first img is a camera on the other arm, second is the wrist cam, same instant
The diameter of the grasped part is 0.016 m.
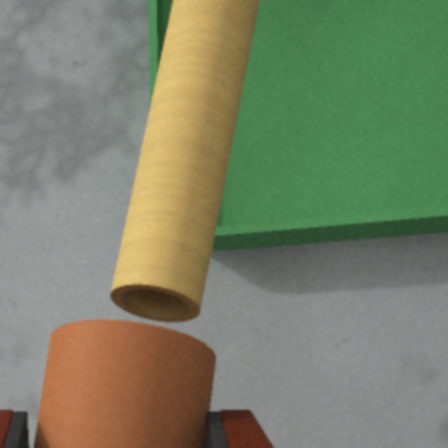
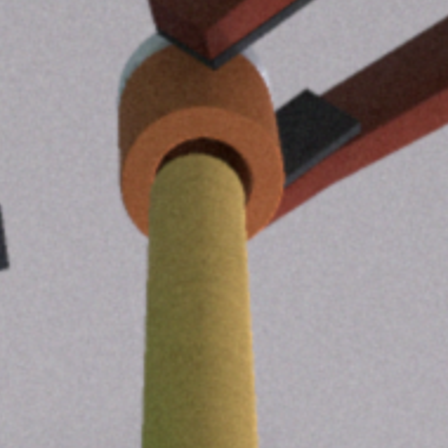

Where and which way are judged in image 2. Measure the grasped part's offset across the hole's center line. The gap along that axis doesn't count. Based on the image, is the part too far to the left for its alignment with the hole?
Yes
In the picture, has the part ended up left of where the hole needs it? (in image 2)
Yes
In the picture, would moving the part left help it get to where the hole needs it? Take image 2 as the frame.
No
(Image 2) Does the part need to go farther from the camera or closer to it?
Farther from the camera, by 2.6 mm.
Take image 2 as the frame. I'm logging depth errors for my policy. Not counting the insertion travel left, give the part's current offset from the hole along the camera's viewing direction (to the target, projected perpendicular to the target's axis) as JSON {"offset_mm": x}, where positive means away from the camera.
{"offset_mm": -2.6}
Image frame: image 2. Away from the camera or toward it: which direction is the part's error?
Toward the camera.
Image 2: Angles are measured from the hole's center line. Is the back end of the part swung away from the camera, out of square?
No
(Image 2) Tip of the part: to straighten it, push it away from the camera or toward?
Toward
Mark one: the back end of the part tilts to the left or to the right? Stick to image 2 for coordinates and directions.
left
